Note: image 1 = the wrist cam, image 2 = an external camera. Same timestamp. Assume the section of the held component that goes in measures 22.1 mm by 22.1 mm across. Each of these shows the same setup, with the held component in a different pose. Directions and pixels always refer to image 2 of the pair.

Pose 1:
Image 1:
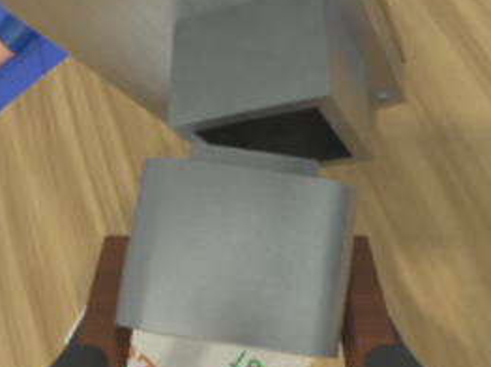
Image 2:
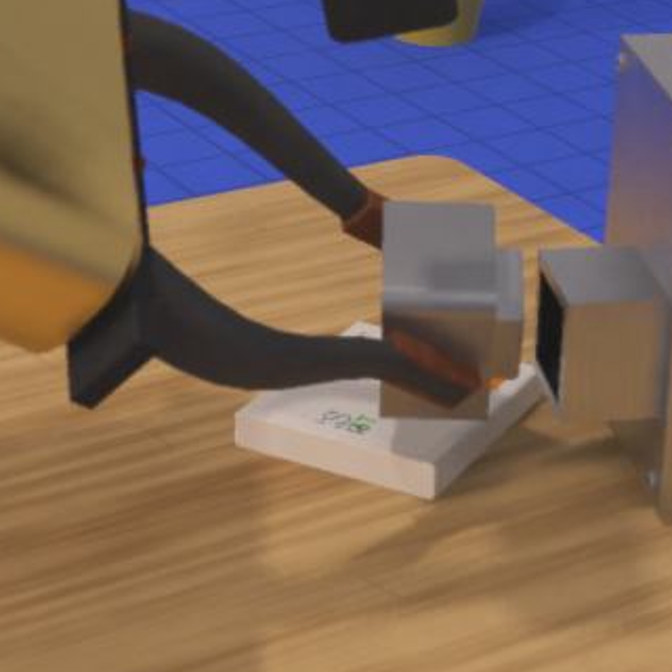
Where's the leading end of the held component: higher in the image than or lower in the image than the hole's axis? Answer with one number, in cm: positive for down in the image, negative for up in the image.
-0.5

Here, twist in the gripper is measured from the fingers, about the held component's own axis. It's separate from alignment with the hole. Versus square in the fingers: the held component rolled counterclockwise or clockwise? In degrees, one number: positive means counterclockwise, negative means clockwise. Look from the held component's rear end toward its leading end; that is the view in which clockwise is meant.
0

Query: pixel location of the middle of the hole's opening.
(549, 335)

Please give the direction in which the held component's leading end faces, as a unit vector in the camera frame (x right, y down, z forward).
[0.99, 0.02, 0.12]

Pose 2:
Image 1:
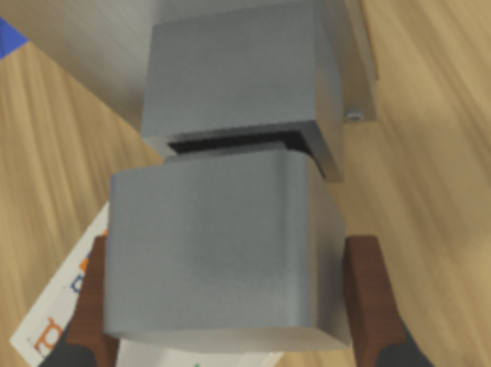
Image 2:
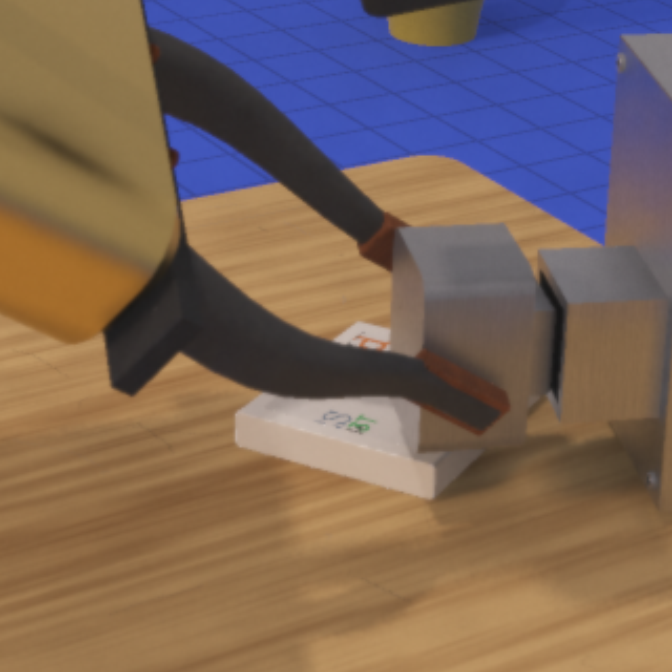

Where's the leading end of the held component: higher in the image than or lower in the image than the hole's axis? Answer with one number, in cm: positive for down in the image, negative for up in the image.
-0.1

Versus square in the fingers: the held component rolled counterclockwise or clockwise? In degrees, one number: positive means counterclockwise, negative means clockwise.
18

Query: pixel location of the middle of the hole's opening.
(549, 335)

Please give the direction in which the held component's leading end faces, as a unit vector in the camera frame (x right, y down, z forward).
[0.95, -0.07, 0.31]

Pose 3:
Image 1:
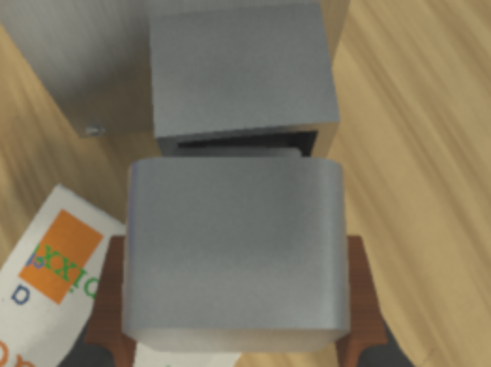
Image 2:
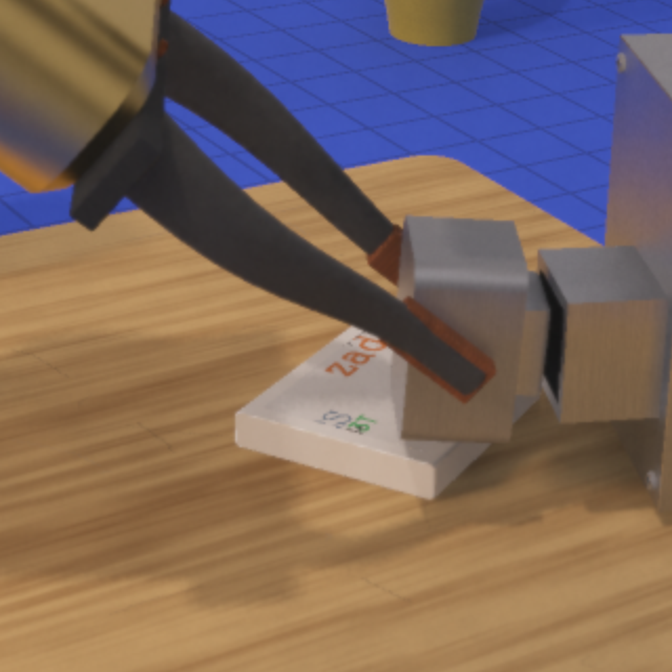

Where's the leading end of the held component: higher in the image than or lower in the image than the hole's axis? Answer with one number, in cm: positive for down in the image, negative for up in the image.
-0.1

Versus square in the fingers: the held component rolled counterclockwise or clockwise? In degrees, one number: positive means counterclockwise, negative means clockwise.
0

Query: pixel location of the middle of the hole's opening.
(549, 335)

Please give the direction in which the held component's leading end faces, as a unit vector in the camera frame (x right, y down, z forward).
[0.98, 0.03, 0.22]

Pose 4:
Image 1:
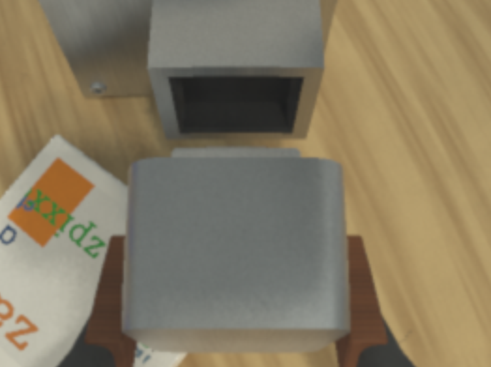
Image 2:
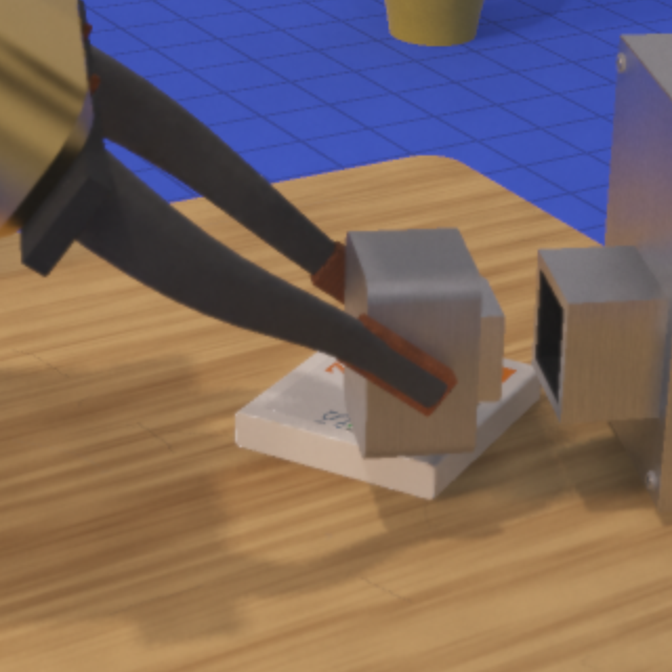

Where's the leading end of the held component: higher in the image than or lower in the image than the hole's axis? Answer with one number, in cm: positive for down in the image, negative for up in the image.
0.0

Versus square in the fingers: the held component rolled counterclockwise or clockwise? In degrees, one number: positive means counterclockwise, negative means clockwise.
0

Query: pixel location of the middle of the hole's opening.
(549, 335)

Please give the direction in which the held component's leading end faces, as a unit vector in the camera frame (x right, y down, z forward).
[0.96, -0.06, 0.27]

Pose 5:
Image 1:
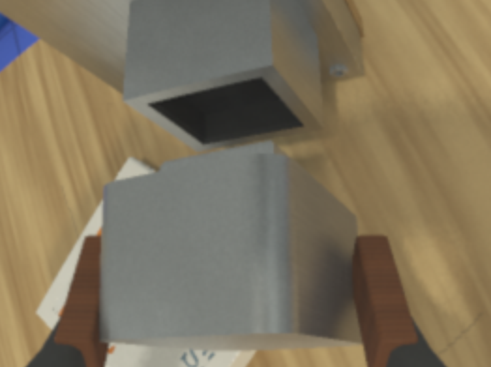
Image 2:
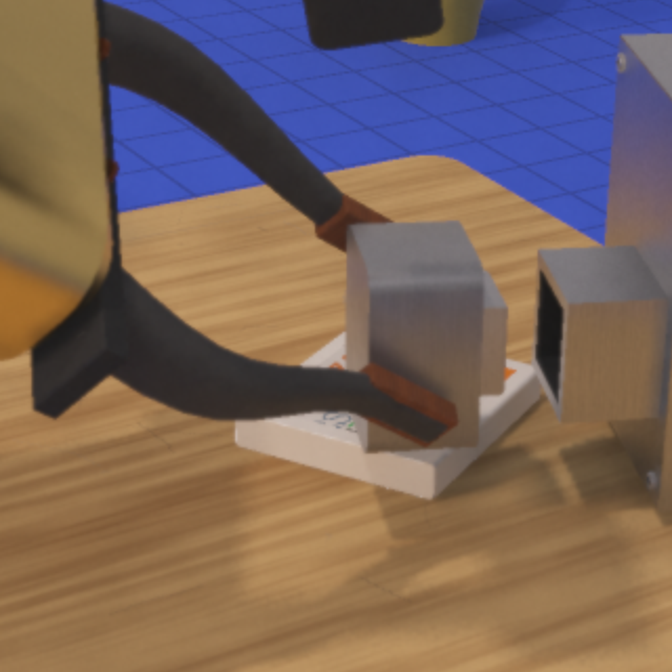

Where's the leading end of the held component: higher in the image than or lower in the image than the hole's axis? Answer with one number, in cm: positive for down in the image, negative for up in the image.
-0.1

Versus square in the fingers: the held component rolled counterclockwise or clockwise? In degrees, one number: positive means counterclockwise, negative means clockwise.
26

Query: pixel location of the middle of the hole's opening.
(549, 335)

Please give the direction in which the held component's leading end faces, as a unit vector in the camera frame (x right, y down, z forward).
[0.96, -0.06, 0.27]
